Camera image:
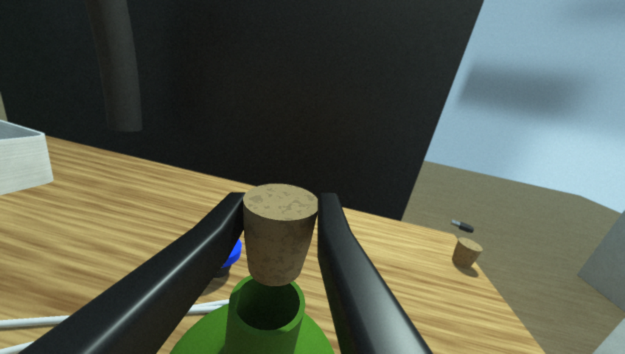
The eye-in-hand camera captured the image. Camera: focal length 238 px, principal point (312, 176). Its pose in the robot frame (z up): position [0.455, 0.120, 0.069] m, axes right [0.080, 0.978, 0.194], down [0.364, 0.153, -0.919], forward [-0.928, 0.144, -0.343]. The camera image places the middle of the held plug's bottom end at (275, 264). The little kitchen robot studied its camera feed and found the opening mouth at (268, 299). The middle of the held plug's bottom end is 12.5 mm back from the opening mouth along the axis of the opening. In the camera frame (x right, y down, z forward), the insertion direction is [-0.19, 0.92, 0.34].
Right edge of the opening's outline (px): (299, 303)
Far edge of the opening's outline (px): (272, 275)
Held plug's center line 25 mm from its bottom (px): (281, 206)
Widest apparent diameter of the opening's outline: 65 px
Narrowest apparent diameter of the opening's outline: 55 px
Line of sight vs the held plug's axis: 47°
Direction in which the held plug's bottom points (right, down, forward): [-0.14, 0.92, 0.37]
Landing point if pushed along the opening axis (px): (270, 290)
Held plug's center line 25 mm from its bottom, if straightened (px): (285, 206)

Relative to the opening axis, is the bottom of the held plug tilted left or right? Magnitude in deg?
Right, 3°

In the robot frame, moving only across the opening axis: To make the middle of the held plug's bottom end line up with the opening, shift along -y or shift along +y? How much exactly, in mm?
-y, 1 mm

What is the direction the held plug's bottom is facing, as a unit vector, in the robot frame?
[-0.02, 0.06, -1.00]

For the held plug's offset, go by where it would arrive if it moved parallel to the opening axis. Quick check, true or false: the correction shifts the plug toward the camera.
True

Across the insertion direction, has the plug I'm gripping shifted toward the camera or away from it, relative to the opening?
It has shifted away from the camera.

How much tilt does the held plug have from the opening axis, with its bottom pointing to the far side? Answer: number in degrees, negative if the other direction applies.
1

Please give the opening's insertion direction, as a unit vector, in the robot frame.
[0.00, 0.00, -1.00]

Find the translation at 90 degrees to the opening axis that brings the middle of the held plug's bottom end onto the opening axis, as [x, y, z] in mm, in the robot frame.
[4.4, -0.6, 0.0]
